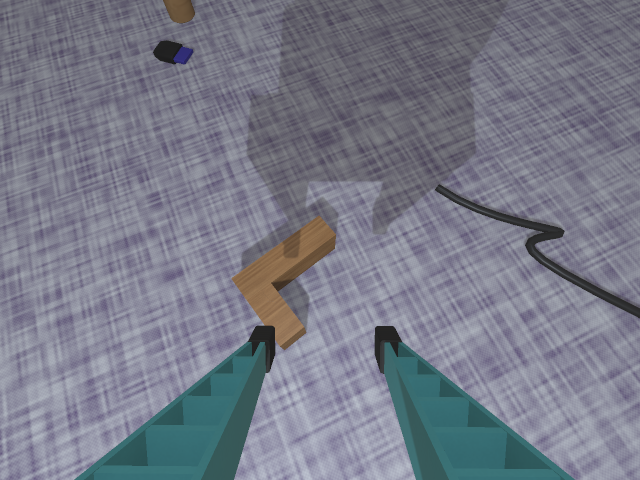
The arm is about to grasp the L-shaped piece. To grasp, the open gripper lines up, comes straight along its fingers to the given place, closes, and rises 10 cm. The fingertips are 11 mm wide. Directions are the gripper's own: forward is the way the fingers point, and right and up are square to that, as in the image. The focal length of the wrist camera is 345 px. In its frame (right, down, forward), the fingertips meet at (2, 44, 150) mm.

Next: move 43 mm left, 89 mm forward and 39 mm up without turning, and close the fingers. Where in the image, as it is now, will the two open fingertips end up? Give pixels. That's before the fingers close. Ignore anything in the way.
(229, 230) and (292, 230)

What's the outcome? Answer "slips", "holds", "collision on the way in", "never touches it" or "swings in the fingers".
never touches it

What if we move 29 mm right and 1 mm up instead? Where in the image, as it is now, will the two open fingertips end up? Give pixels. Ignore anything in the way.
(341, 338) and (441, 338)

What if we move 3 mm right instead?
(282, 340) and (381, 340)
